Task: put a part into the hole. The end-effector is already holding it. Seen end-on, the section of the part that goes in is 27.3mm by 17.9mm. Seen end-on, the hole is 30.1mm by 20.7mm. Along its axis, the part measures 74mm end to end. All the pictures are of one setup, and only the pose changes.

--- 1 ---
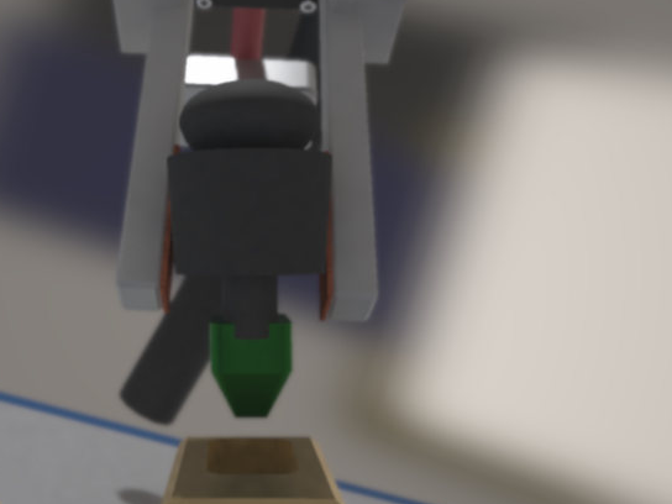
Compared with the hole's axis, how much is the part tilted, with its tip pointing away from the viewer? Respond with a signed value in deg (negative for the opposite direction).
0
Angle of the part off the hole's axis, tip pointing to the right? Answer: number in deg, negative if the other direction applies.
0
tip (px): [250, 412]
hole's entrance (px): [250, 454]
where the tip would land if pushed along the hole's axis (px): [250, 454]
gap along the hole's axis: 9.9 mm

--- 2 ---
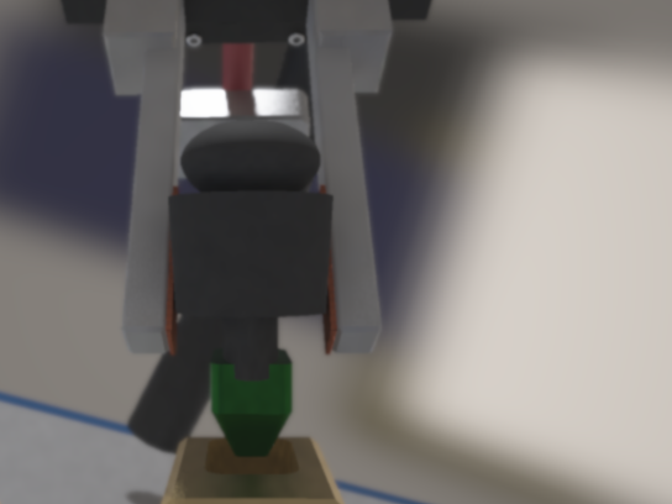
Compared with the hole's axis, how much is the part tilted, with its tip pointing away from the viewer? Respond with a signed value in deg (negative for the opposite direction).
0
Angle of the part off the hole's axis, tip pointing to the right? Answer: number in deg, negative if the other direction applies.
0
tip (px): [250, 450]
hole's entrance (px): [250, 454]
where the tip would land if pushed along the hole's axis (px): [250, 454]
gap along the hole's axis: 1.1 mm

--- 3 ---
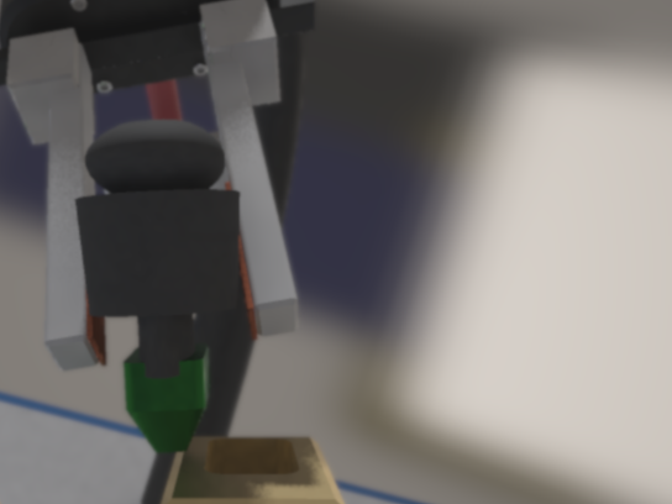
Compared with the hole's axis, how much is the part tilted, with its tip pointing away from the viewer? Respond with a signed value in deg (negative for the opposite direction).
1
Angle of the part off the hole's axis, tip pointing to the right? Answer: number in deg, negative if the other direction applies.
3
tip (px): [172, 445]
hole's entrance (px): [250, 454]
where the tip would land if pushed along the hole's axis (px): [172, 452]
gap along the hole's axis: 1.7 mm

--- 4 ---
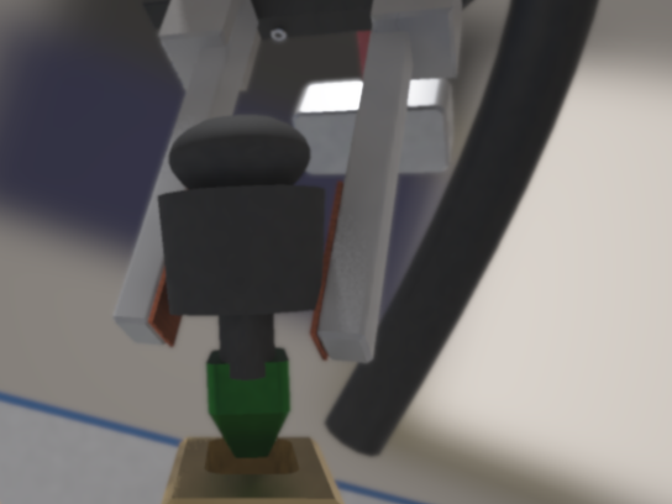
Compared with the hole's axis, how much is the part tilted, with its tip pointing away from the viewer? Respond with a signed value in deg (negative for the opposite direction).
-1
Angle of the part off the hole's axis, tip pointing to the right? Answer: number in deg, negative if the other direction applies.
2
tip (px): [251, 451]
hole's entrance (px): [250, 454]
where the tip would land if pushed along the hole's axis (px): [251, 458]
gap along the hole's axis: 1.7 mm
